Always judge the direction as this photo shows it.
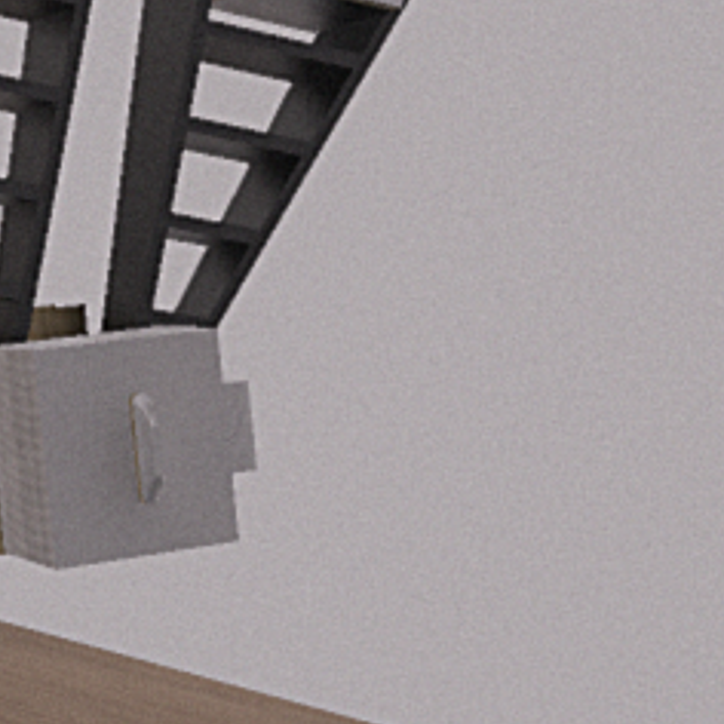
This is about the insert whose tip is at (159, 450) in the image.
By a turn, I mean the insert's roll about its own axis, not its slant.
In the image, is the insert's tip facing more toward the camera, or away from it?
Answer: Toward

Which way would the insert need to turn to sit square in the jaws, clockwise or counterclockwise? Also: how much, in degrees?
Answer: 16° clockwise
